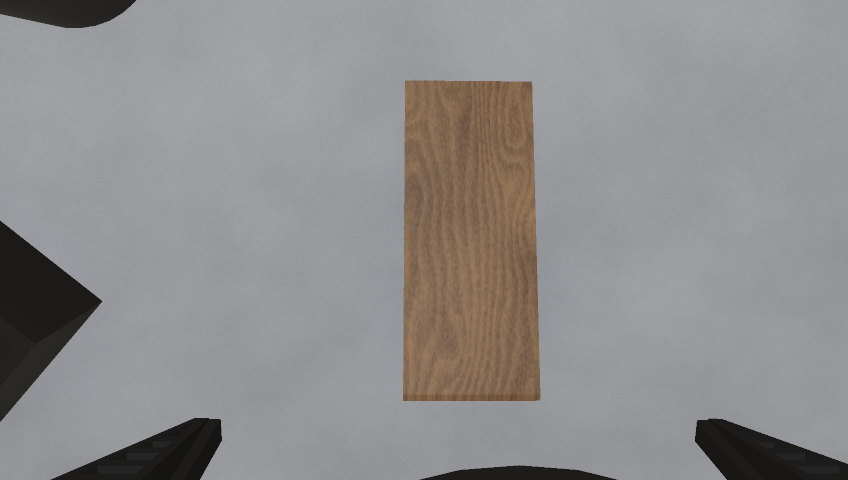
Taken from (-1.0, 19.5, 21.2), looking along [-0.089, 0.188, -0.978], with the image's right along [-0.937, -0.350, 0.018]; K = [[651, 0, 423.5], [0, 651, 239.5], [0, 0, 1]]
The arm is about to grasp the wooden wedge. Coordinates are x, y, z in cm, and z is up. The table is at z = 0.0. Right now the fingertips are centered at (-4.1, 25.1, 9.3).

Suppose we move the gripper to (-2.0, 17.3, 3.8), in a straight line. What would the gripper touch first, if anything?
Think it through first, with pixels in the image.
Path of the gripper's tip: (460, 429) to (479, 33)
Height above the table: 9.3 cm to 3.8 cm
Nothing is in the way.
Answer: Nothing
